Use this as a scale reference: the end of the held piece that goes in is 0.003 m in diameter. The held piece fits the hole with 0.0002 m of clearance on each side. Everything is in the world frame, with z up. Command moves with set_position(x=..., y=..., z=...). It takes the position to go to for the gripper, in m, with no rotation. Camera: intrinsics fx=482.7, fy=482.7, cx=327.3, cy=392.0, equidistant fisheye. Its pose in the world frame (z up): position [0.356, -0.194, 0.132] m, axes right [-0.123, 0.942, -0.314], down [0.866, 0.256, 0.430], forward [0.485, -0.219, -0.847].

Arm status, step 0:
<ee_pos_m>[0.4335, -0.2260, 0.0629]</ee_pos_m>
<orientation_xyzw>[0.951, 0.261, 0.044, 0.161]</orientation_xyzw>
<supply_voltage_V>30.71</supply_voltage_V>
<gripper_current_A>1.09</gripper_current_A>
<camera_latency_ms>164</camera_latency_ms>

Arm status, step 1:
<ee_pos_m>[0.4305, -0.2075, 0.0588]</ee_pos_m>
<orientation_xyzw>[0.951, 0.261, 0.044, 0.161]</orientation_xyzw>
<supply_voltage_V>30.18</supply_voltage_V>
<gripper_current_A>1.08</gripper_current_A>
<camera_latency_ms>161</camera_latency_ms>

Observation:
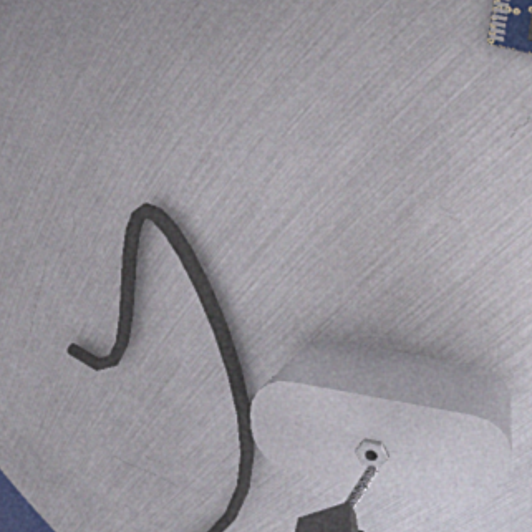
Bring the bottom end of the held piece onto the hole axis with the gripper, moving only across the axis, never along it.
set_position(x=0.4325, y=-0.2096, z=0.0588)

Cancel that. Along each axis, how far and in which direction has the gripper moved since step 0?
[-0.0030, 0.0185, -0.0041]

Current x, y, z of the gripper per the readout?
[0.4305, -0.2075, 0.0588]

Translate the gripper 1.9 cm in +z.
set_position(x=0.4305, y=-0.2075, z=0.0778)

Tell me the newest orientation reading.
[0.951, 0.261, 0.044, 0.161]
